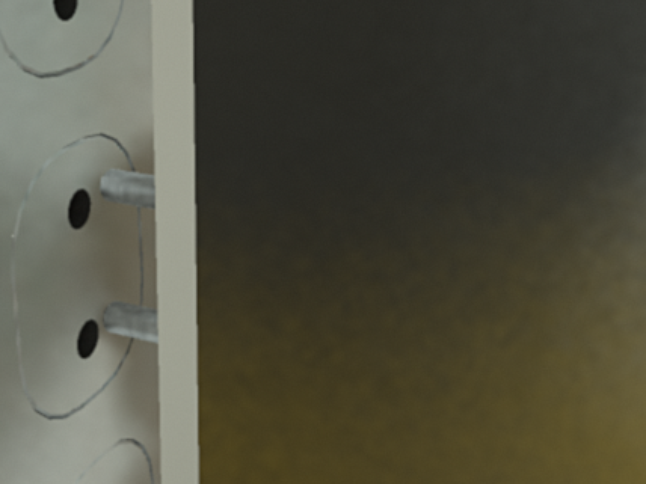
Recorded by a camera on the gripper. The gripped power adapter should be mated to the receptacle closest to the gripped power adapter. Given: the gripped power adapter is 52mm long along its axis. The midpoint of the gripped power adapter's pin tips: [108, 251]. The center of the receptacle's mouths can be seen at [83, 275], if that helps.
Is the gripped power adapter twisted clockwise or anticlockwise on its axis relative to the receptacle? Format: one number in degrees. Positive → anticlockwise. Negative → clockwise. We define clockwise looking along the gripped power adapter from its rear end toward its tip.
-3
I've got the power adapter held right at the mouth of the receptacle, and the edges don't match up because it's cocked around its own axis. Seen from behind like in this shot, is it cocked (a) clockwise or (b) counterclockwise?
a
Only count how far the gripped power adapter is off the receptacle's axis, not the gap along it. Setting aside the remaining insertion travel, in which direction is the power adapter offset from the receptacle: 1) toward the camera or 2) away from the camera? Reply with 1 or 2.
2
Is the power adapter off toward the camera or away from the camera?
away from the camera
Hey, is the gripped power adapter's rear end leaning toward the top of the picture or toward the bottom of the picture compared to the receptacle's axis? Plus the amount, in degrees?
down, 1 degree
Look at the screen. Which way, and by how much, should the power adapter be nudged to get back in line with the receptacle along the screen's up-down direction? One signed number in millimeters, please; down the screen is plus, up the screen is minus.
+3.8 mm
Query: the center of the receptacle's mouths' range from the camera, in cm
15.1 cm
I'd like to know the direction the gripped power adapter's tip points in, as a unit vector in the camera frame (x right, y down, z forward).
[-0.90, -0.11, 0.43]
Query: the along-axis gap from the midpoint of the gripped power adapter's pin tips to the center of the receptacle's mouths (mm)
1.7 mm
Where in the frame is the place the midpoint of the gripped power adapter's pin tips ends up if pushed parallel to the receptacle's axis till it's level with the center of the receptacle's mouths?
[98, 249]
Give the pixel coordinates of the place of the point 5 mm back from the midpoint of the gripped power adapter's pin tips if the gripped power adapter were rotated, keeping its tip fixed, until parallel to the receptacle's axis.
[139, 256]
